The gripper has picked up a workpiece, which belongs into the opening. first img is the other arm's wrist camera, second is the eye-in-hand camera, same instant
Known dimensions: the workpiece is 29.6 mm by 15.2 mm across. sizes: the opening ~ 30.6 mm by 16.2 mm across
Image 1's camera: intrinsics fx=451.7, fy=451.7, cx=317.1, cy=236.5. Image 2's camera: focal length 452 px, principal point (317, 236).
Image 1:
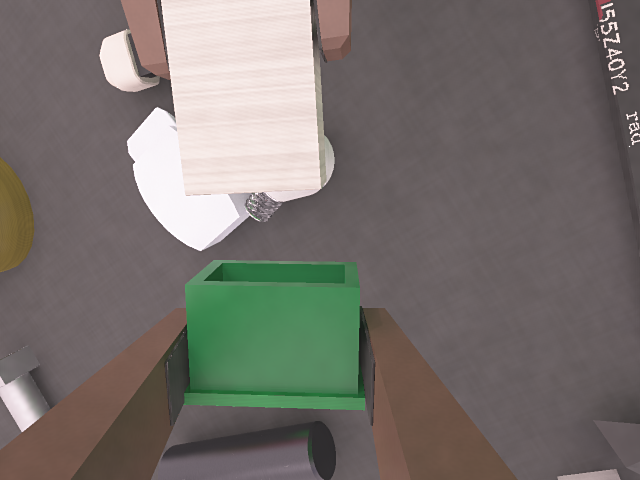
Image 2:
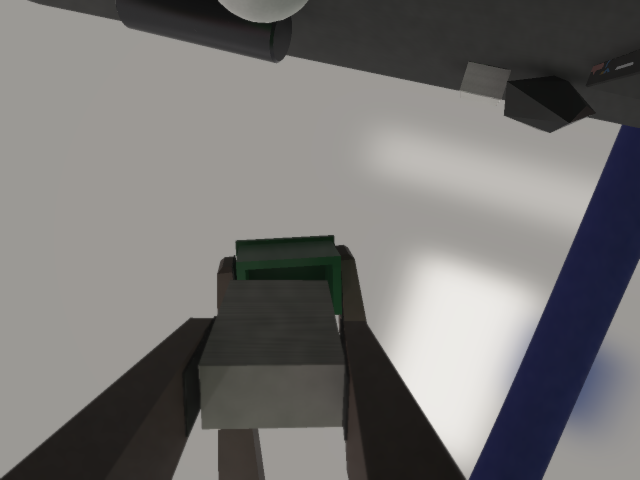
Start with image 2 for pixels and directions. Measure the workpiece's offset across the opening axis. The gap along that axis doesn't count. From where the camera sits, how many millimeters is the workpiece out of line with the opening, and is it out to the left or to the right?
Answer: 4.3 mm, to the left

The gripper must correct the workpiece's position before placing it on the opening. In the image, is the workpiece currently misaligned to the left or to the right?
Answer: To the left

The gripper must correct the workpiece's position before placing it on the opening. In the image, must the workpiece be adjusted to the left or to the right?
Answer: To the right

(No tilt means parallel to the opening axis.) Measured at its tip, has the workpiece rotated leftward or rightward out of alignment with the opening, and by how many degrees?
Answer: Rightward, 3.7°

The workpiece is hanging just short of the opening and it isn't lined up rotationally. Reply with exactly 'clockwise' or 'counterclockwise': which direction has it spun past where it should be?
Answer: clockwise

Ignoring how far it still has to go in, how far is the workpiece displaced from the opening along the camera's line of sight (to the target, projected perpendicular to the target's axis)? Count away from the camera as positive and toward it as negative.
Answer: -2.8 mm

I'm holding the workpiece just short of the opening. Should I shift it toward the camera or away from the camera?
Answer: I should shift it away from the camera.

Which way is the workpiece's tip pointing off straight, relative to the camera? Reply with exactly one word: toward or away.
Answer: toward

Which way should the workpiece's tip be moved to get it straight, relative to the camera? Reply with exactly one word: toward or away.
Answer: away
